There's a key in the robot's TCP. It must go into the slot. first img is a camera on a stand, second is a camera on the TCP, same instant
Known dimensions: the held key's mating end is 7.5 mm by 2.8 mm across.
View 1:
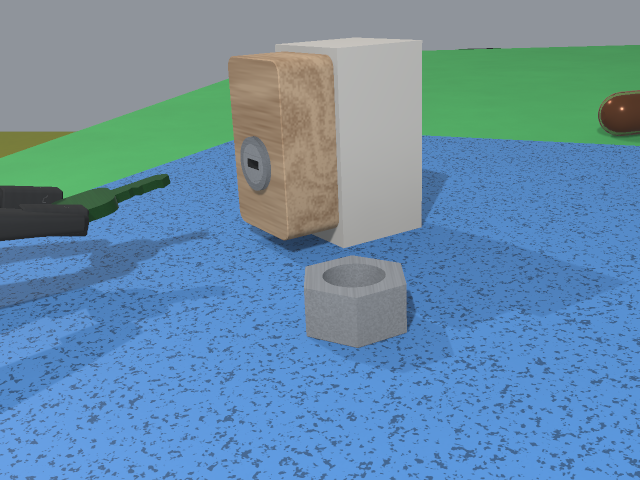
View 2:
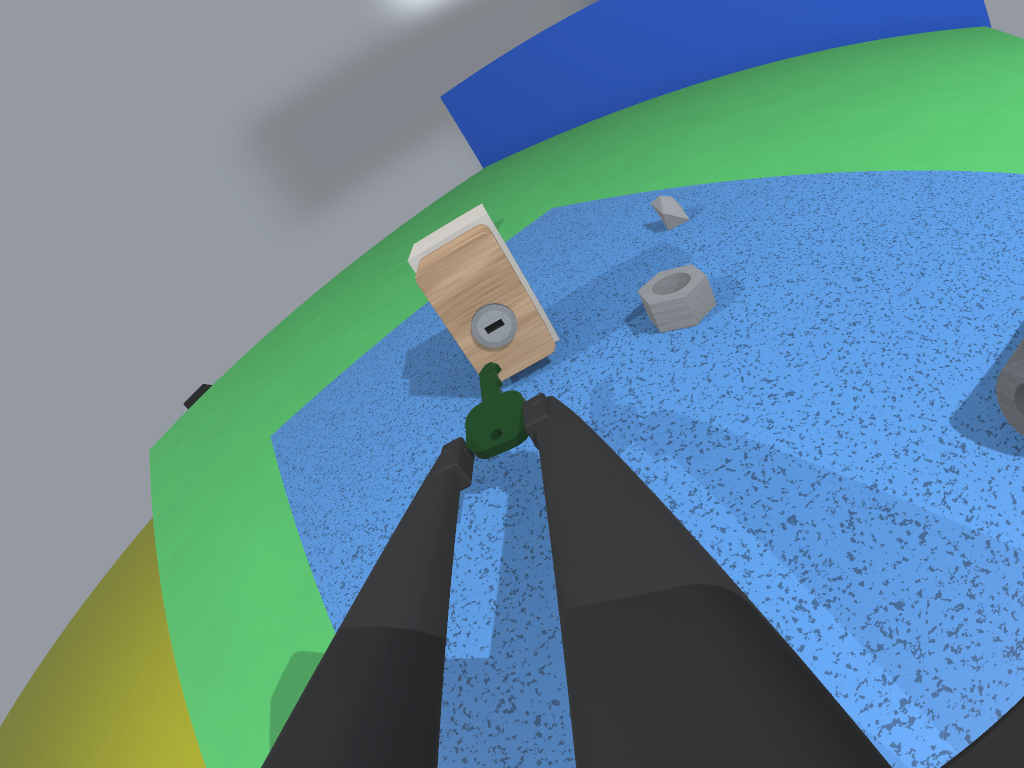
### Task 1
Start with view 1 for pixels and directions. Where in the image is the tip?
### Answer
(168, 178)
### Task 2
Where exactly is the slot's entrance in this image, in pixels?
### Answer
(253, 164)
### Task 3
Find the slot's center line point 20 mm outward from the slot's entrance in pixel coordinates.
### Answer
(198, 174)
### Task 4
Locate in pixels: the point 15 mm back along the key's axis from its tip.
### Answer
(123, 193)
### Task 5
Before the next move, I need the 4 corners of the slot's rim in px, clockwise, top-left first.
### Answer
(247, 157), (258, 161), (259, 170), (247, 166)
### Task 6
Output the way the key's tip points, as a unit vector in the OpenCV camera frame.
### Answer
[0.86, -0.35, 0.36]
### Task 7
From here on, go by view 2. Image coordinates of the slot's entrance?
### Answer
(494, 326)
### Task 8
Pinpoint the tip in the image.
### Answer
(489, 365)
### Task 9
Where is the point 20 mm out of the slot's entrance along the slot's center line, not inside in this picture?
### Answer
(499, 346)
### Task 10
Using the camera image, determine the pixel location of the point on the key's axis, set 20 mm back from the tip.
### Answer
(495, 405)
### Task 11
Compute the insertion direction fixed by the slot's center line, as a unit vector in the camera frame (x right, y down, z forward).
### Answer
[-0.12, -0.47, 0.87]
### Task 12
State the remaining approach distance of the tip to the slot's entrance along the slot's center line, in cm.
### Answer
2.81 cm
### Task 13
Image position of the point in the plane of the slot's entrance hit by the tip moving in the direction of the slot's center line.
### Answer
(484, 334)
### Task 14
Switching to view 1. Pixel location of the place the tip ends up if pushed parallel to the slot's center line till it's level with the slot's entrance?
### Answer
(245, 164)
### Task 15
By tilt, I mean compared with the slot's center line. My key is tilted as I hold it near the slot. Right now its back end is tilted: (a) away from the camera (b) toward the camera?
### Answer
a
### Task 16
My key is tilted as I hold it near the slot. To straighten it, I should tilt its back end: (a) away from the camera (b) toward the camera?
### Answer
b
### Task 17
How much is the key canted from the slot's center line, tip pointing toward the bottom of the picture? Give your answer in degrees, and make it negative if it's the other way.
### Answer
-8
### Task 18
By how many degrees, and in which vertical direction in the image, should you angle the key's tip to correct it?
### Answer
8° down
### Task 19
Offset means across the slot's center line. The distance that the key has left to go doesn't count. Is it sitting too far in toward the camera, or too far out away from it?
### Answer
Too far out away from it
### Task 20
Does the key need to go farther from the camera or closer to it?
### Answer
Closer to the camera, by 5.4 mm.
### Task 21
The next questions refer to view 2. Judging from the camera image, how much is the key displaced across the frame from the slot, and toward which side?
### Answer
4.7 mm toward the left
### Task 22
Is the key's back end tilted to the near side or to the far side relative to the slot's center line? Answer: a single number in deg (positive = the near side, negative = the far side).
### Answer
-12
